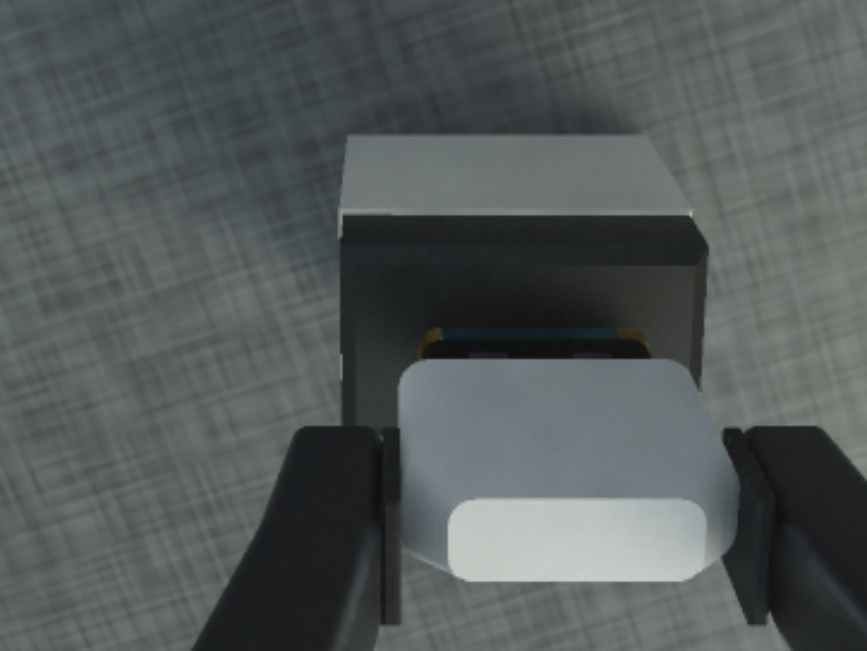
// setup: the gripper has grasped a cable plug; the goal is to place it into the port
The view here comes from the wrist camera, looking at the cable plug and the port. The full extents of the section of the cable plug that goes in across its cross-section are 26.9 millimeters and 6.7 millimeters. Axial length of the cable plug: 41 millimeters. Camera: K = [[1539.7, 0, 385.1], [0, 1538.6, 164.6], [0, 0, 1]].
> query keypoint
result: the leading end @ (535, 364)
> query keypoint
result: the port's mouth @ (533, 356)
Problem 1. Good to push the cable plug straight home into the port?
Yes. It's lined up and straight, so push it straight in.

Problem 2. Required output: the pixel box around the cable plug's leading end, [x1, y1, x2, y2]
[421, 338, 649, 390]

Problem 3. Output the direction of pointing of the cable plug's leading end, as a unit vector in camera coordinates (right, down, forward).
[0.00, -0.27, 0.96]

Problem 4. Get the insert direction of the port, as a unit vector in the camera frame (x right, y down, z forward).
[0.00, -0.27, 0.96]

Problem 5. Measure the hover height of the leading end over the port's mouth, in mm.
2.7

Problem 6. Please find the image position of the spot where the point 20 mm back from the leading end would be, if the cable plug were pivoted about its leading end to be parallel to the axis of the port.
(552, 439)

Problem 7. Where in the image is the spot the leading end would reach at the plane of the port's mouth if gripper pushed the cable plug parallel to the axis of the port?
(533, 355)

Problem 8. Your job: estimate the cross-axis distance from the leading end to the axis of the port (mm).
0.0
